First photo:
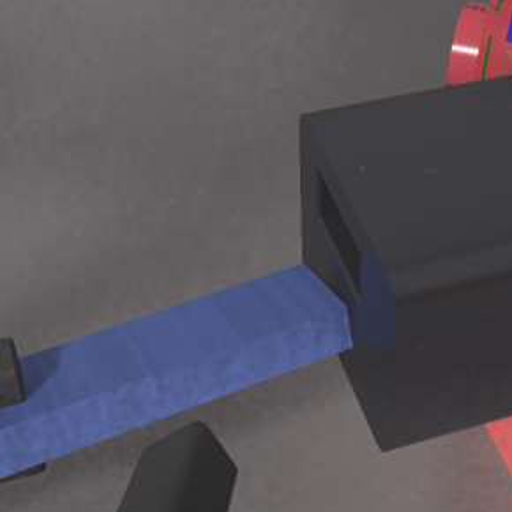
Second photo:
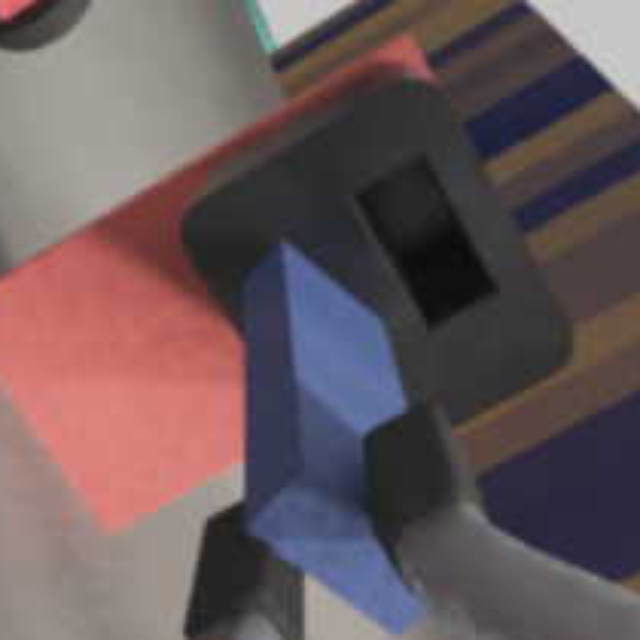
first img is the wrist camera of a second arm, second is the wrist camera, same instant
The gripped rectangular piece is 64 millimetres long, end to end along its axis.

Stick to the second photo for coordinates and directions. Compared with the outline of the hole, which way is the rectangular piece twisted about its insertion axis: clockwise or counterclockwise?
It's twisted counterclockwise.
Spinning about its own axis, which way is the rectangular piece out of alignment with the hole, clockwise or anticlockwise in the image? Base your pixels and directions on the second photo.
It's out anticlockwise.
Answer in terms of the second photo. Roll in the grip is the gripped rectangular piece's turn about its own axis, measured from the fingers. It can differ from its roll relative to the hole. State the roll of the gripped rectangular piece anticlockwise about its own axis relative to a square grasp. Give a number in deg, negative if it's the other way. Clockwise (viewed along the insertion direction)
18
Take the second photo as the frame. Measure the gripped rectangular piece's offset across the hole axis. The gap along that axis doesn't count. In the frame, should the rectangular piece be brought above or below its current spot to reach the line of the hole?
Above
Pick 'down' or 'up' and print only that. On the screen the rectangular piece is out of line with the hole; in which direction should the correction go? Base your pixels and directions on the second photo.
up
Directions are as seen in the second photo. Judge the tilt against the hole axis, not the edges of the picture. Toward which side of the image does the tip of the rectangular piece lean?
Left
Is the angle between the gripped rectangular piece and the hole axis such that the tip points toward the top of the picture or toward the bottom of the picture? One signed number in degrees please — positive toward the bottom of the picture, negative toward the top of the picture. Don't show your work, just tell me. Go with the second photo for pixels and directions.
-6
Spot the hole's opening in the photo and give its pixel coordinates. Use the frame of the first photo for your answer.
(337, 234)
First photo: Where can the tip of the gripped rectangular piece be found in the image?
(327, 304)
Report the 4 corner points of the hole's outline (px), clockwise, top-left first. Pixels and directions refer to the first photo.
(317, 169), (359, 253), (358, 302), (317, 217)
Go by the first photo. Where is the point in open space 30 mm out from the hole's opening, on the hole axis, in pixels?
(160, 273)
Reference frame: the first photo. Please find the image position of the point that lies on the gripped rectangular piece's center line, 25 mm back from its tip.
(195, 350)
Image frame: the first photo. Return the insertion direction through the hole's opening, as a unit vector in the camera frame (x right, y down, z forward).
[0.94, -0.21, 0.28]
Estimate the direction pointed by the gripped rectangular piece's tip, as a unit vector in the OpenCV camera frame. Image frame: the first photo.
[0.89, -0.29, 0.36]
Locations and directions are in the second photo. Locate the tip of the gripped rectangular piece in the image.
(313, 301)
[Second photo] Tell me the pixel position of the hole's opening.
(424, 245)
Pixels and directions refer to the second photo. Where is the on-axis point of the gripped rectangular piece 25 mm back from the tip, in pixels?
(325, 376)
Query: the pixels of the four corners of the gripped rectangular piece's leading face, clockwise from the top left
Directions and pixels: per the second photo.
(281, 238), (382, 321), (343, 362), (243, 281)
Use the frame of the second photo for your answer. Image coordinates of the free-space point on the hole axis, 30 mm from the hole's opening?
(447, 299)
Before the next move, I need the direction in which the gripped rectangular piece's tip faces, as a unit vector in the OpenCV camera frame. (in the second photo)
[-0.05, -0.42, 0.91]
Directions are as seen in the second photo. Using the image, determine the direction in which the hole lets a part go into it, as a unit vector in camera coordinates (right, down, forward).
[0.01, -0.31, 0.95]
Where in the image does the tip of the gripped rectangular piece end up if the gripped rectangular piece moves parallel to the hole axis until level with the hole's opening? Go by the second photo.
(313, 299)
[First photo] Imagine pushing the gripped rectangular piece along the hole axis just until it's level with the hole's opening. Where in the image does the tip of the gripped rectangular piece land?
(334, 302)
